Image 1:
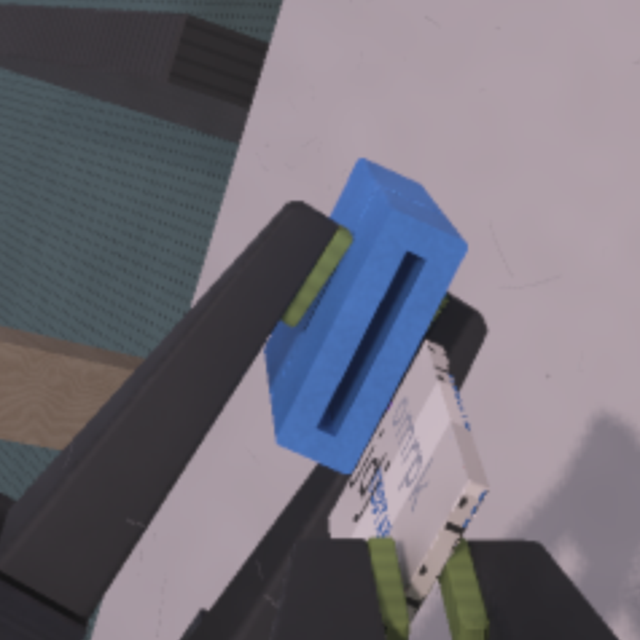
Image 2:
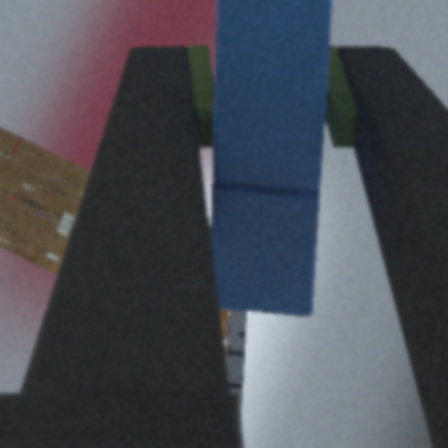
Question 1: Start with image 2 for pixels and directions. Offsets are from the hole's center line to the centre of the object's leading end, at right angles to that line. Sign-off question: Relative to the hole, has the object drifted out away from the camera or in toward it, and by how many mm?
In toward the camera, 5 mm
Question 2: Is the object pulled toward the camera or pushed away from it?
pulled
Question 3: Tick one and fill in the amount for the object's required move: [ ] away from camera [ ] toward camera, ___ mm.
Away from camera, 5 mm
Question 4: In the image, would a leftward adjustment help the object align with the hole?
No
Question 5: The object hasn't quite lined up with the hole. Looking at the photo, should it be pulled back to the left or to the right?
It should be pulled back to the right.
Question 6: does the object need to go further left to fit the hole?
no
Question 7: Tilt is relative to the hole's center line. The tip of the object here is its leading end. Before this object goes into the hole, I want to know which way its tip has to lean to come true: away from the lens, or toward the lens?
Toward the lens
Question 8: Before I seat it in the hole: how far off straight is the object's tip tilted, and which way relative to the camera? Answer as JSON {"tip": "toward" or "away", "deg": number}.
{"tip": "away", "deg": 5.4}
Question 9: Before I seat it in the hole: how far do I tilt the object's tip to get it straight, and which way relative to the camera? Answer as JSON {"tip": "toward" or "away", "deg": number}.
{"tip": "toward", "deg": 5.4}
